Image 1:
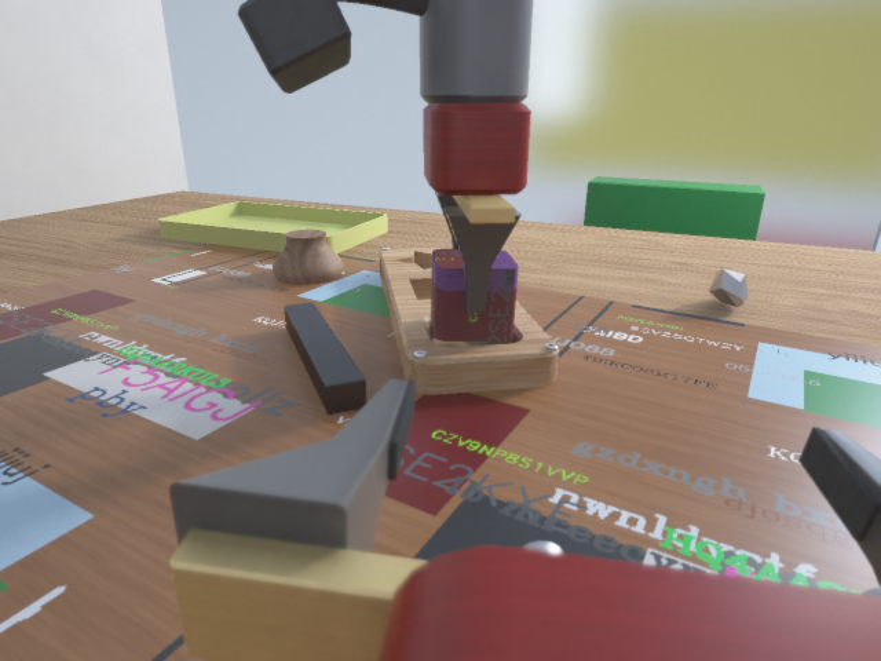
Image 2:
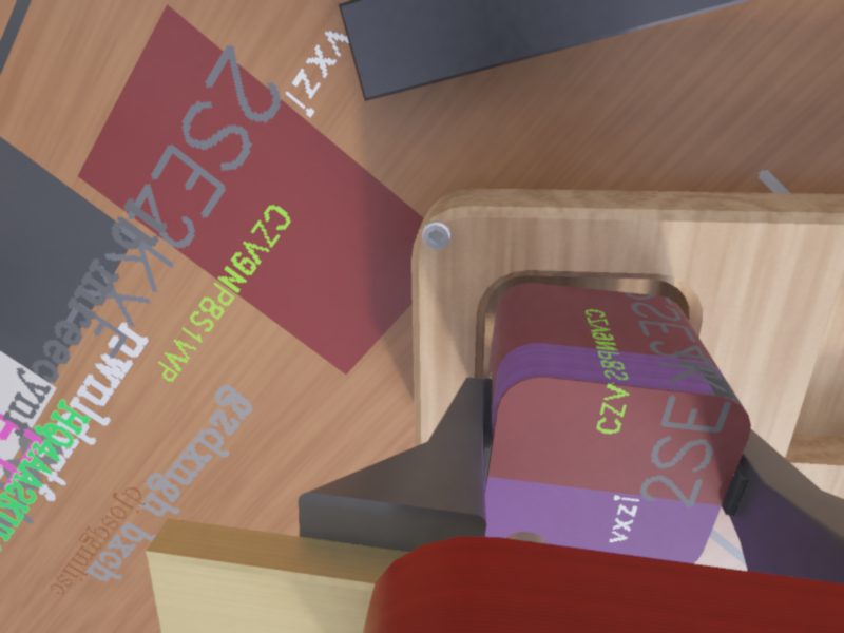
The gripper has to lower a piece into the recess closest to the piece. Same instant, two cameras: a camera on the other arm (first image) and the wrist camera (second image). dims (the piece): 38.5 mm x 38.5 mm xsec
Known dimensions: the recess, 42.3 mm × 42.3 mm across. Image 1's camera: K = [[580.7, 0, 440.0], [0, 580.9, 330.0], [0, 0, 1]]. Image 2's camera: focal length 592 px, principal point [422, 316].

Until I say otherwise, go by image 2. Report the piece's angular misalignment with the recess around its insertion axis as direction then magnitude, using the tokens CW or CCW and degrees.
CW 4.5
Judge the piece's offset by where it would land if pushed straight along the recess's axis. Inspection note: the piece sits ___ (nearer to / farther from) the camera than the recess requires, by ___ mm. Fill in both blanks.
Nearer to, 0.9 mm
